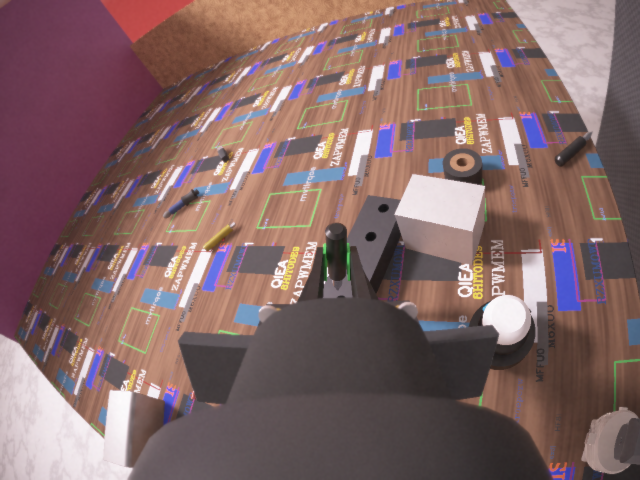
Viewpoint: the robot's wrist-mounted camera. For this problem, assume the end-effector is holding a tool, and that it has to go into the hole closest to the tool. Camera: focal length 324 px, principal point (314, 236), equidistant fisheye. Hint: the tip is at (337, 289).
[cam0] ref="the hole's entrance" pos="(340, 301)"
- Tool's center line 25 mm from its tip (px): (337, 270)
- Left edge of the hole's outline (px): (334, 302)
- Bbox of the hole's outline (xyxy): [334, 295, 346, 307]
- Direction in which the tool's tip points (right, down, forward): [0.07, 0.59, 0.80]
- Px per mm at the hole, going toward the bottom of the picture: 1.3
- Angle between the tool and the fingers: 53°
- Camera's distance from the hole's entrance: 22.5 cm
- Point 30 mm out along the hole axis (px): (324, 282)
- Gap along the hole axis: 16 mm
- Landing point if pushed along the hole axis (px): (345, 299)

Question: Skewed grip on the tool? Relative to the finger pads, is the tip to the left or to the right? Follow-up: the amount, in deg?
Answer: 0°

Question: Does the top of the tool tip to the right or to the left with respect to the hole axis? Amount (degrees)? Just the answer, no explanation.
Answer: 19° right

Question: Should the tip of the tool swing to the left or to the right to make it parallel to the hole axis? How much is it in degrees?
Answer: 19° right

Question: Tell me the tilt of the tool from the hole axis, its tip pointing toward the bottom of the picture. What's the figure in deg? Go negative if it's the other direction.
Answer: 0

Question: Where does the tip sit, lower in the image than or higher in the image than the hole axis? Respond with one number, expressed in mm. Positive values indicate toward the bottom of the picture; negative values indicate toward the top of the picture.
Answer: 0

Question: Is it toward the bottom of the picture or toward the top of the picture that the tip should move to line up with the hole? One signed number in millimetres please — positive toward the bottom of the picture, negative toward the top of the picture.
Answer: 0
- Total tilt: 19°
